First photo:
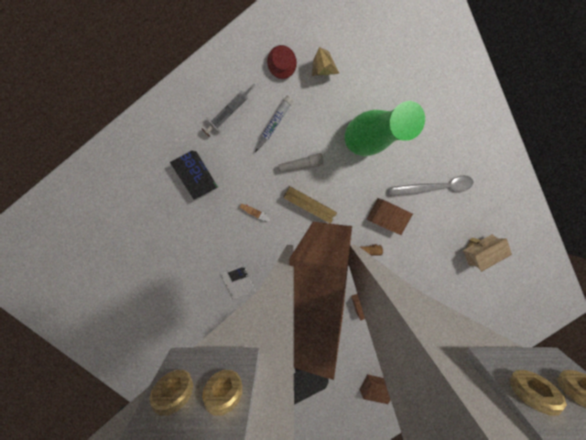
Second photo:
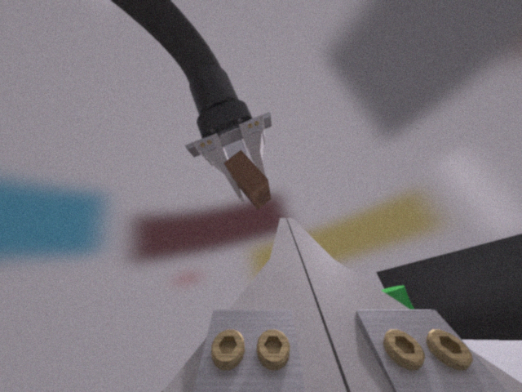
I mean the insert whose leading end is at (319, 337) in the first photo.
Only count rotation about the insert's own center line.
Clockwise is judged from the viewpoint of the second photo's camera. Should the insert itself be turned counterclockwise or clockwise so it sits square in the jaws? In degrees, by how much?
18° clockwise

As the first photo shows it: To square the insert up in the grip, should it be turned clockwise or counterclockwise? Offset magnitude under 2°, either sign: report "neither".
Counterclockwise

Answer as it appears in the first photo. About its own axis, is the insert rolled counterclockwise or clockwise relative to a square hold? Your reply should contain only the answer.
Clockwise
